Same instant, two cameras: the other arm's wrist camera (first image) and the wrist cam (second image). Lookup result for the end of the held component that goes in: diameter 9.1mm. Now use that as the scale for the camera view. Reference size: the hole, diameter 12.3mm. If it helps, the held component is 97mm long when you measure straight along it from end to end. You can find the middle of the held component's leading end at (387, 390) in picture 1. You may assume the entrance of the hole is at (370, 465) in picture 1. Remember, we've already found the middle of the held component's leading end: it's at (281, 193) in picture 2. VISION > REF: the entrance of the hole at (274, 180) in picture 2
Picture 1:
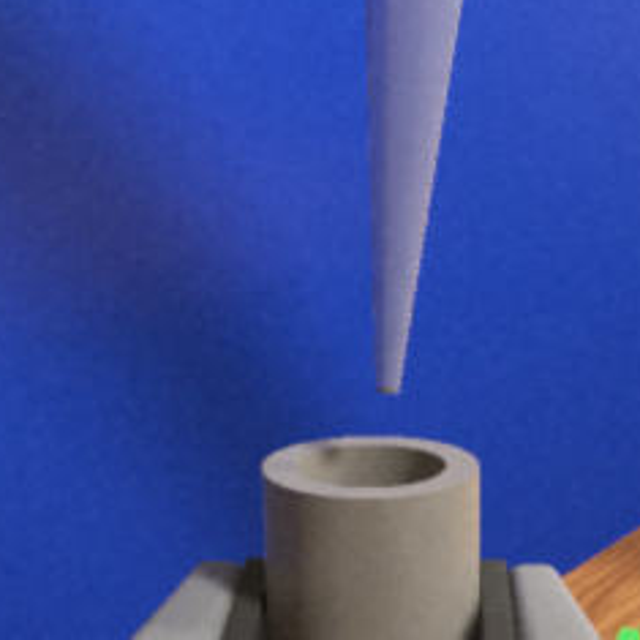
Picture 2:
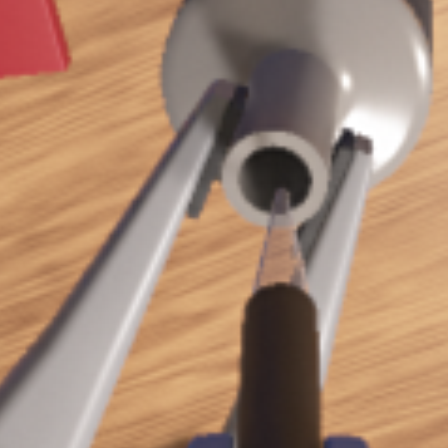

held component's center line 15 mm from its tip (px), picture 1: (399, 207)
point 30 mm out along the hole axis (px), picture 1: (366, 96)
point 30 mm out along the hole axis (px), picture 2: (257, 261)
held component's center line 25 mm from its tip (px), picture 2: (280, 264)
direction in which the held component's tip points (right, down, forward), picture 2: [0.00, -0.38, 0.93]
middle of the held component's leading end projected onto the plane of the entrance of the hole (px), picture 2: (284, 178)
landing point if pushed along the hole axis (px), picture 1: (388, 462)
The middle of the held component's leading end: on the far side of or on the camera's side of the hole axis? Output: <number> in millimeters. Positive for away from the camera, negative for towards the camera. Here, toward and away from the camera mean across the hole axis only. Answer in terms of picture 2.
-0.6
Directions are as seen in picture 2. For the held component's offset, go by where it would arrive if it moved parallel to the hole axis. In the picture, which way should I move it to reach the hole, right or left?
left
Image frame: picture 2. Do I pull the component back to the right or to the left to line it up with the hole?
left
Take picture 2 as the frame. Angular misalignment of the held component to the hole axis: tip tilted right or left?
left
